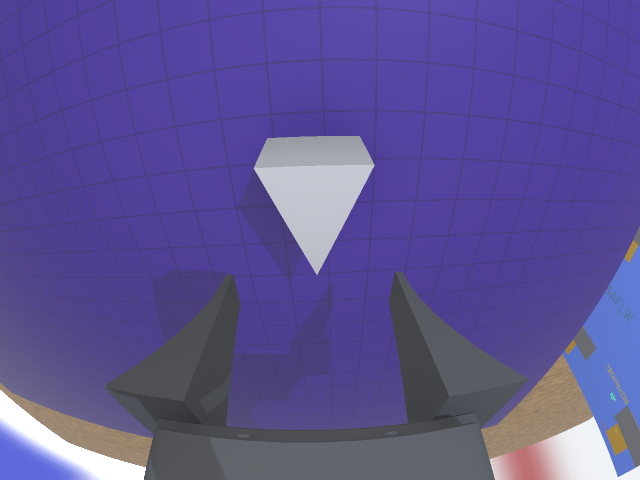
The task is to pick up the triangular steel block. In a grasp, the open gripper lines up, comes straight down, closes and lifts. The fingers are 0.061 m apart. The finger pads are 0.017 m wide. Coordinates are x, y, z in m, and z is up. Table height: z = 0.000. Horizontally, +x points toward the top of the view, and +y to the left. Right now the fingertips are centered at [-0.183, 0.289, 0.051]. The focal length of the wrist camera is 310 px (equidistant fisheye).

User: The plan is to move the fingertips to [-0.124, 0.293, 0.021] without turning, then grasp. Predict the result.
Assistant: The fingers miss it, and close on air.

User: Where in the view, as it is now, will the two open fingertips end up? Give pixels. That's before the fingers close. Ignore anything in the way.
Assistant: [223, 118] and [382, 115]
